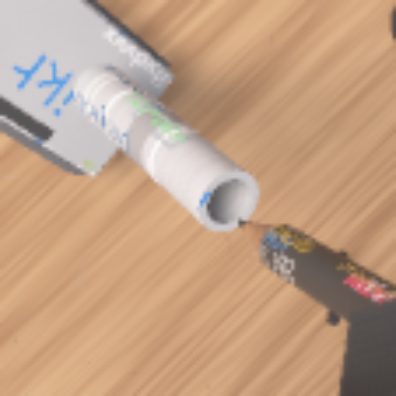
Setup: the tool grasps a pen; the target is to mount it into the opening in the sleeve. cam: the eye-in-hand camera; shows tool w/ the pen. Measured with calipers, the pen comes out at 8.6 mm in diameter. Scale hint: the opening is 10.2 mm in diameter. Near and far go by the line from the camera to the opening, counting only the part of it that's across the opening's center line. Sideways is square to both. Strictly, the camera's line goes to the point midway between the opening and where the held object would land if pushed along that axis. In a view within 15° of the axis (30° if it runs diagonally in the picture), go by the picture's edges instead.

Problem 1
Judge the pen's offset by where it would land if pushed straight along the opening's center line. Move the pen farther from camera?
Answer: Yes

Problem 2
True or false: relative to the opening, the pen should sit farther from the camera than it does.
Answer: True

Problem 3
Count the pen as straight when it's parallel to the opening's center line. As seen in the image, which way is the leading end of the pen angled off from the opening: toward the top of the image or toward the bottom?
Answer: bottom

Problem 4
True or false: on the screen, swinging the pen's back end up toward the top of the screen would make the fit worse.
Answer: True

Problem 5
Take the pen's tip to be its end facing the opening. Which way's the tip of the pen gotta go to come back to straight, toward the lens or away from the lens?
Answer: Toward

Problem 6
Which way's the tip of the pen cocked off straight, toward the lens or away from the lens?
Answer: Away

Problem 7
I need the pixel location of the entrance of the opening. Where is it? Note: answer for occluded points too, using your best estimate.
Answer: (229, 201)

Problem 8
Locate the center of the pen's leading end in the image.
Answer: (239, 221)

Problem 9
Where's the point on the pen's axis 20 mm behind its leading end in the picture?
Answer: (287, 251)

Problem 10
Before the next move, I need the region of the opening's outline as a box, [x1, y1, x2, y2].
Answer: [207, 179, 250, 223]

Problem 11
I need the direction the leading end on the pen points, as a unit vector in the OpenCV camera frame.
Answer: [-0.56, -0.32, 0.77]

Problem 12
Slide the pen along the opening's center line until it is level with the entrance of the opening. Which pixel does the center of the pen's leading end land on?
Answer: (211, 196)

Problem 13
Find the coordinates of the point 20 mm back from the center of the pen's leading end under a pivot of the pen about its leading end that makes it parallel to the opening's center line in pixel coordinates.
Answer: (298, 273)

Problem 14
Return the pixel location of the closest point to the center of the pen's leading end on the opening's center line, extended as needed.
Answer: (257, 226)

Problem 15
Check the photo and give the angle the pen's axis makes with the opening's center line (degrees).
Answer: 16
